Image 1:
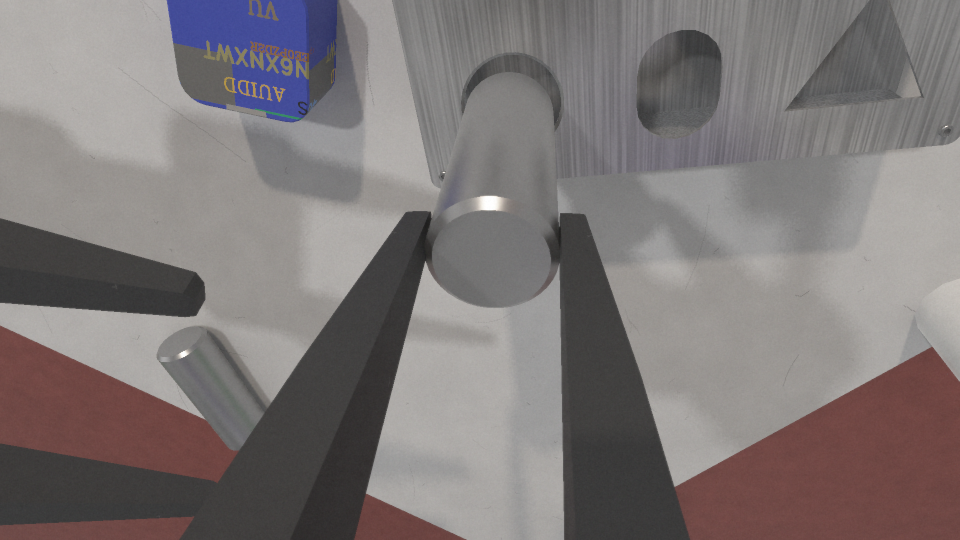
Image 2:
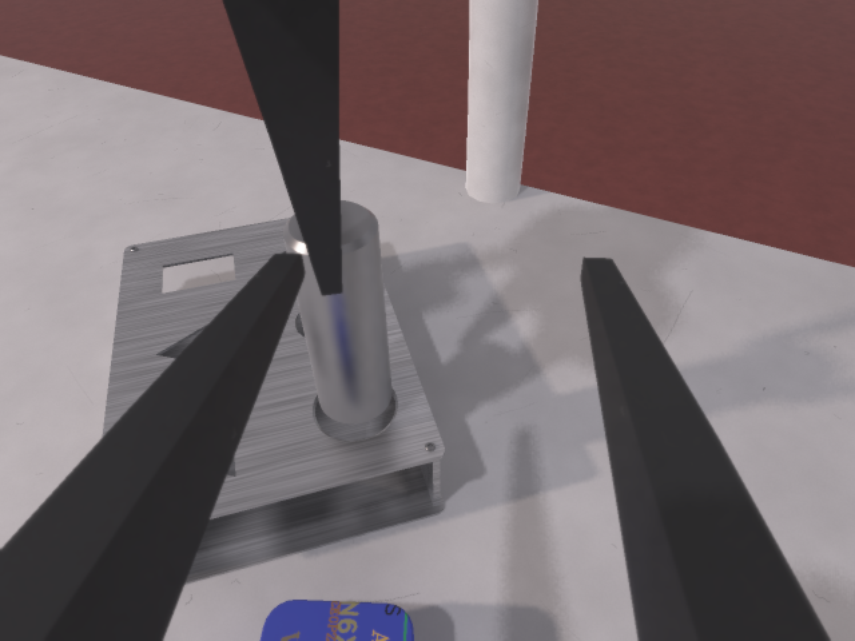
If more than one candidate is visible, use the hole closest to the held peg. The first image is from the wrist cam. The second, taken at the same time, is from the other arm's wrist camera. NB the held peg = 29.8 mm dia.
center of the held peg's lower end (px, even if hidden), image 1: (509, 114)
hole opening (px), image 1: (512, 105)
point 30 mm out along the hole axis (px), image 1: (507, 140)
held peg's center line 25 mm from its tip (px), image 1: (505, 145)
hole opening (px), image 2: (355, 405)
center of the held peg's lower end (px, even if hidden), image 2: (356, 397)
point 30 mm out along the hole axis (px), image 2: (347, 357)
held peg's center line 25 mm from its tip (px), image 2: (349, 355)
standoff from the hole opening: 6.4 mm
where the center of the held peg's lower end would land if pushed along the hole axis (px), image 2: (357, 406)
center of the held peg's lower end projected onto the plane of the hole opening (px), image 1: (510, 108)

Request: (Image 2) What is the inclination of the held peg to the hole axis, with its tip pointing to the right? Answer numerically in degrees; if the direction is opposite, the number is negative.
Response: 0

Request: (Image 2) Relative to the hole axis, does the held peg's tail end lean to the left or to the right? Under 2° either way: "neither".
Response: neither

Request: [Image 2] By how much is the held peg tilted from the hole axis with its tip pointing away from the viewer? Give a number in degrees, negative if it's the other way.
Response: 0

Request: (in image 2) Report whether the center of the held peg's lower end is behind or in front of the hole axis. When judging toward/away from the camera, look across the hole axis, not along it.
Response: in front
